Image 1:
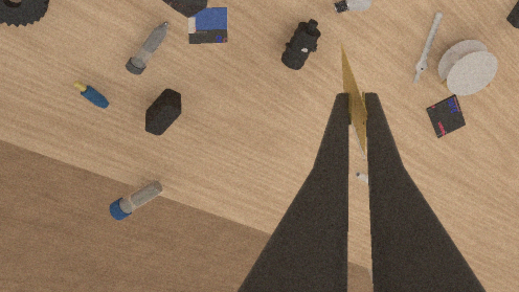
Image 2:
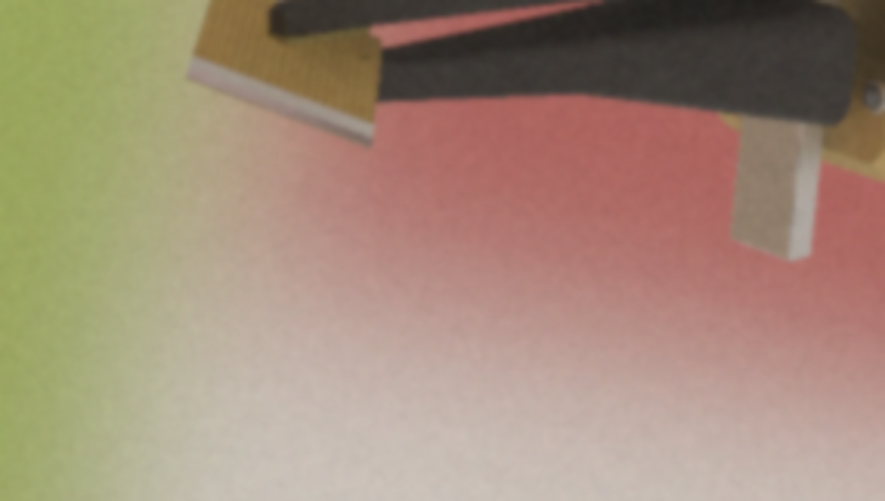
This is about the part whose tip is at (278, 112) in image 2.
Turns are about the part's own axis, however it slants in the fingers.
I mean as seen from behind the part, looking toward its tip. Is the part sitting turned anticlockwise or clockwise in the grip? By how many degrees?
anticlockwise, 18°

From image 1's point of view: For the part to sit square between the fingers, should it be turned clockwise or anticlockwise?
clockwise

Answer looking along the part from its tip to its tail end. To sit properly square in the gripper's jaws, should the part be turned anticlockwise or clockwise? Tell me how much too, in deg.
anticlockwise, 18°

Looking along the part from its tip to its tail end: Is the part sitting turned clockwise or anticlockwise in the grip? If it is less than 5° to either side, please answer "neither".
clockwise
